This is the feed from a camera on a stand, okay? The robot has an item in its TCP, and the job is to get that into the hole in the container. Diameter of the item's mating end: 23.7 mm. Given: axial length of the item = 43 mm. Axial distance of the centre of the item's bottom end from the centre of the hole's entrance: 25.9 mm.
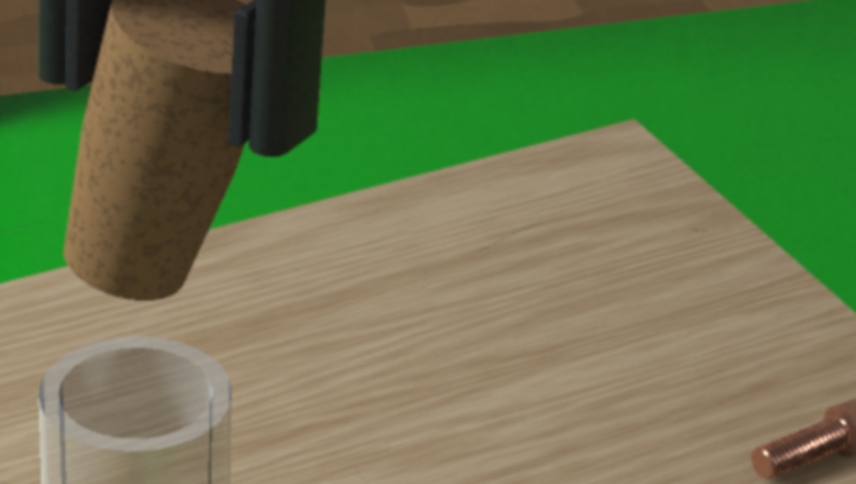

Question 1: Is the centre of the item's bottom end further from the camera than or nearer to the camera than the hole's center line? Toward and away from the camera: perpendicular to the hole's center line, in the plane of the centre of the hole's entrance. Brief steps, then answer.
Lower end at [125, 263], hole at [135, 392]
Gap along the axis ≈ 25.9 mm
Pushed straight in, it lands at [127, 399]
Its miss has a component of 6.6 px nearer to the camera
Scale that way ≈ 3.78 px/mm
Offset = 6.6 / 3.78 = 1.7 mm
Final answer: Nearer
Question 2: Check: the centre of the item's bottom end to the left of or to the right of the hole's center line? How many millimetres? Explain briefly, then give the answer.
Lower end at [125, 263], hole at [135, 392]
Gap along the axis ≈ 25.9 mm
Pushed straight in, it lands at [127, 399]
Its miss has a component of 8.7 px to the left
Scale that way ≈ 6.37 px/mm
Offset = 8.7 / 6.37 = 1.4 mm
Final answer: Left, 1.4 mm
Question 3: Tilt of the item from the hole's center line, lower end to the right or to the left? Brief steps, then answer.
Lower end at [125, 263]
30 mm back along its center line: [173, 100]
If it were straight, that would be at [122, 95]
The difference has a component of 50.8 px to the right
At about 6.83 px/mm, that's 50.8 / 6.83 = 7.4 mm
Its top leans asin(7.4 / 30) = 14° that way, so its lower end points to the left
Final answer: Left
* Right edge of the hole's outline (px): [211, 390]
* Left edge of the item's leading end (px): [63, 251]
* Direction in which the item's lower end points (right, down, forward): [-0.31, 0.80, 0.51]
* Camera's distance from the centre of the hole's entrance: 46.3 cm
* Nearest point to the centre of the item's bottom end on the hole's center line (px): [134, 256]
